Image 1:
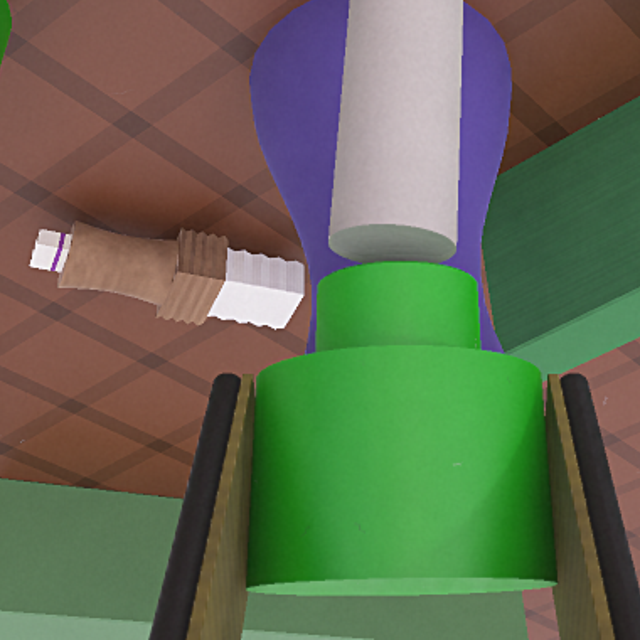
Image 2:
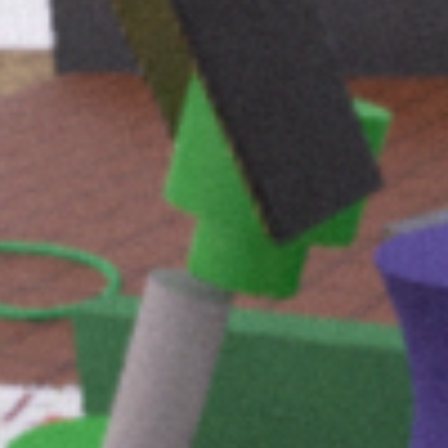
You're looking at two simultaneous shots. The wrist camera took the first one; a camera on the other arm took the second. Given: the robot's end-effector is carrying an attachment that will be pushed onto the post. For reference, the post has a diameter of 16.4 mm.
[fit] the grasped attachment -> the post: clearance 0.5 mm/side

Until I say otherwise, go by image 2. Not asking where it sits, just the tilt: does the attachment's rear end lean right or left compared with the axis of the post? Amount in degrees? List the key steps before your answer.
Leading end at [241, 280]
10 mm back along its center line: [255, 230]
If it were straight, that would be at [256, 231]
The difference has a component of 1.3 px left
At about 5.39 px/mm, that's 1.3 / 5.39 = 0.2 mm
Its rear end leans asin(0.2 / 10) = 1° that way, so its leading end points right
Final answer: Left, 1°

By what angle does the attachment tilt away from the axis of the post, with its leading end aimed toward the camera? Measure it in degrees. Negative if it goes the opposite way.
4

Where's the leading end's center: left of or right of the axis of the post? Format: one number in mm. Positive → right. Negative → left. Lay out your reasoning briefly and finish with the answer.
Leading end at [241, 280], post at [192, 285]
Gap along the axis ≈ 2.0 mm
Pushed straight on, it lands at [238, 290]
Its miss has a component of 45.7 px right
Scale that way ≈ 5.34 px/mm
Offset = 45.7 / 5.34 = 8.6 mm
Final answer: 8.6

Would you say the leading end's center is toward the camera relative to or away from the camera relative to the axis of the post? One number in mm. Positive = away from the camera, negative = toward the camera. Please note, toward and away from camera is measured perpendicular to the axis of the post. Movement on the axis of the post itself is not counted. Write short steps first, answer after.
Image 2: leading end at [241, 280], post at [192, 285]
Image 1: leading end at [397, 285], post at [392, 246]
Let g be the gap along the axis, d the offset away from image 2's camera, and s the offset to the right in image 2
s ≈ 8.6 mm
In image 2 it looks 3.3 mm out along the axis: 0.96 g + 0.29 d = 3.3
In image 1 it looks 1.0 mm across the axis (right is positive): 0.91 d - 0.4 s = 1.0
Solving: g = 2.0 mm, d = 4.9 mm
Final answer: 4.9
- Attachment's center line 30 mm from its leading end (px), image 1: [401, 530]
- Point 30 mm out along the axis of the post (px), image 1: [377, 501]
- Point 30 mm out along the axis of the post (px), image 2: [236, 130]
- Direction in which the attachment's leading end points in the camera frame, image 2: [-0.22, 0.92, 0.32]
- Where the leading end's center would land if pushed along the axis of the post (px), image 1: [398, 271]
